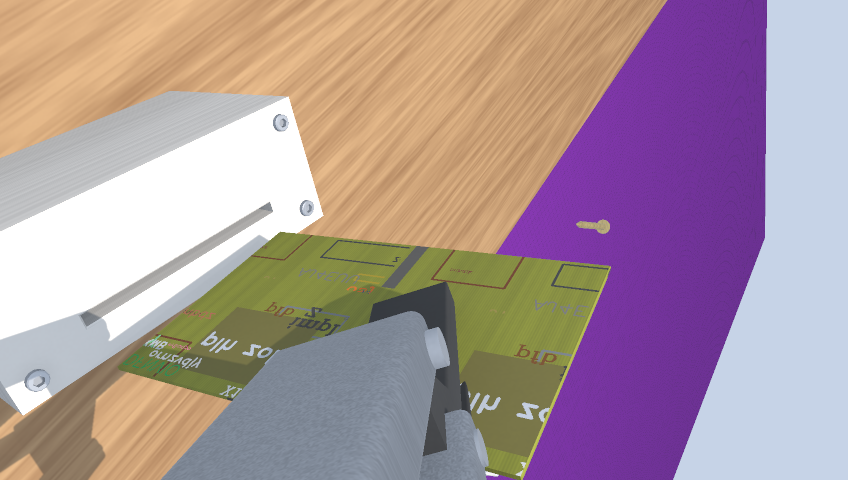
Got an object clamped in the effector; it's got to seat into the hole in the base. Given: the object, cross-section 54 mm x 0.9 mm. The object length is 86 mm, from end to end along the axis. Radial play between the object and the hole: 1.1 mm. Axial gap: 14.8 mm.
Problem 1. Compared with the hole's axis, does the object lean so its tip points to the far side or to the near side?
near side

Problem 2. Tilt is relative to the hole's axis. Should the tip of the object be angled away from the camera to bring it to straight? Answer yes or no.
yes

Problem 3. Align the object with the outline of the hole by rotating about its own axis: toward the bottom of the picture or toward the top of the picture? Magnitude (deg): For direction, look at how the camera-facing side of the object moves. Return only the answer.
0°

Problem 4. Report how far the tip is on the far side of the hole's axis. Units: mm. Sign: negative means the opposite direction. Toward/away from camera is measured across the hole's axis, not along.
-1.7

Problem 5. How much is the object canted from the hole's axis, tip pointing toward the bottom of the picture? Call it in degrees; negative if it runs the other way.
7

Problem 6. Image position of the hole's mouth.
[189, 257]

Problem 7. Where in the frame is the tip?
[209, 291]

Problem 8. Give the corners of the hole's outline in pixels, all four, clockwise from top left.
[81, 315], [271, 201], [274, 212], [87, 327]

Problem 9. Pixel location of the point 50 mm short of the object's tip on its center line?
[393, 323]

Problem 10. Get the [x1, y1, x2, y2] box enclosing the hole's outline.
[81, 201, 274, 327]

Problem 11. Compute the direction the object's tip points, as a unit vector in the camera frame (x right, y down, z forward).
[-0.88, -0.09, 0.47]

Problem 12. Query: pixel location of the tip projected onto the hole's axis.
[224, 269]

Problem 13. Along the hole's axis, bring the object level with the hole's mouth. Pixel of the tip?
[174, 278]
